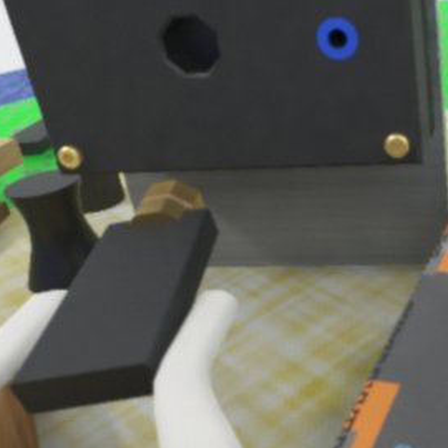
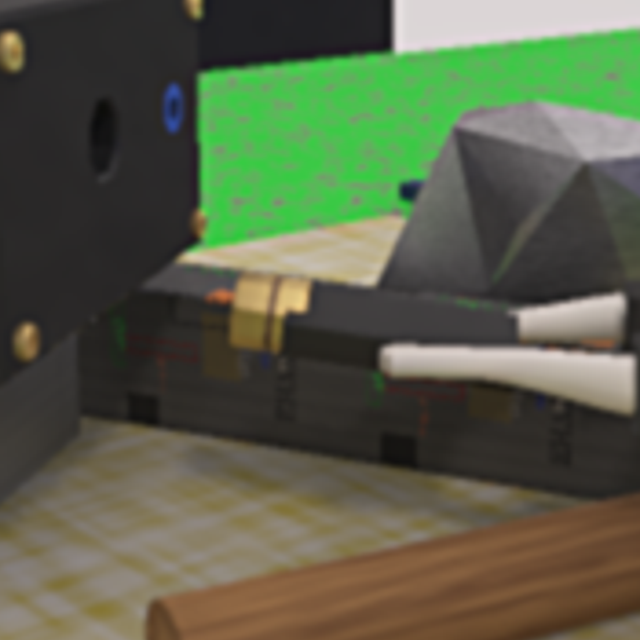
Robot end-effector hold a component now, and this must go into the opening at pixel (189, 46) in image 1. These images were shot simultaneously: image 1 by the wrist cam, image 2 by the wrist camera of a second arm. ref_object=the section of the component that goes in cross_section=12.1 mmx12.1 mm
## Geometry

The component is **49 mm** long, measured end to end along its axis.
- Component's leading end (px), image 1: (175, 204)
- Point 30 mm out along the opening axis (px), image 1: (118, 84)
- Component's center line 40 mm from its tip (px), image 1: (107, 345)
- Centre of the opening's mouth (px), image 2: (105, 138)
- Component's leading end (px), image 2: (236, 307)
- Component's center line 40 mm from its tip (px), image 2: (467, 343)
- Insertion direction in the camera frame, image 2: [-0.99, -0.07, 0.14]
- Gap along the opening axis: 22.1 mm
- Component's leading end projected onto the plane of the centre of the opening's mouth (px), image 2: (112, 298)
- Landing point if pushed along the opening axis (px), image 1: (216, 163)
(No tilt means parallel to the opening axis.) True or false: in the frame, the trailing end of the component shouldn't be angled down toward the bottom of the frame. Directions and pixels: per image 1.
True
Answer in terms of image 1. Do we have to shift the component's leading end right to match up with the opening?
No
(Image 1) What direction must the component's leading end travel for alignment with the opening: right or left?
Left
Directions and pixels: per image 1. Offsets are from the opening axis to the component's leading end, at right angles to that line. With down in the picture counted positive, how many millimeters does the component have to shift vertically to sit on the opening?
-27.8 mm
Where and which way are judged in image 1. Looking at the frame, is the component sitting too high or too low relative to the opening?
Too low
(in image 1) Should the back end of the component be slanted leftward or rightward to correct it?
It should be slanted leftward.
